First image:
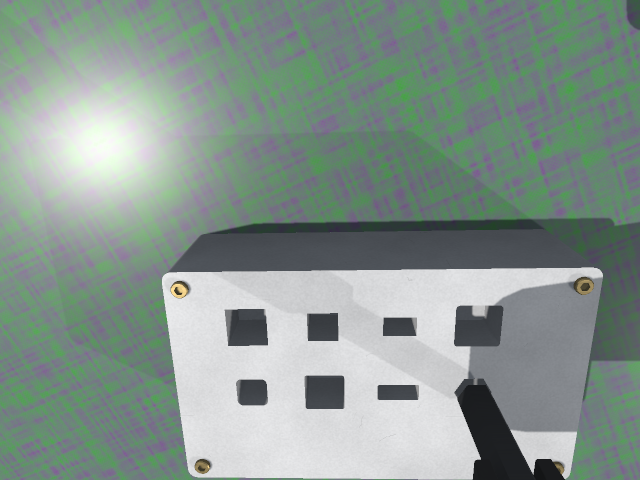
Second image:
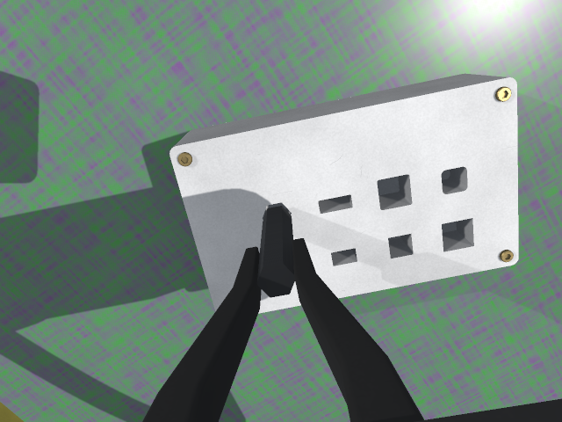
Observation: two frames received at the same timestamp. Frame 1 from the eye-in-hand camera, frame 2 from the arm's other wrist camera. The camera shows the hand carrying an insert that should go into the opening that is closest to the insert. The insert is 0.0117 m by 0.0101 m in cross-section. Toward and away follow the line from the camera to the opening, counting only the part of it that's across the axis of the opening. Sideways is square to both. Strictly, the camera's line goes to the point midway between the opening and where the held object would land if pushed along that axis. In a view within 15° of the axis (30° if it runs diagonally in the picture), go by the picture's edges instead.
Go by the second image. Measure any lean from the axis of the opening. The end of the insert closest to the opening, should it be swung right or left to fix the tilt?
It should be swung left.
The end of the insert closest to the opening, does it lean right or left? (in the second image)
It leans right.
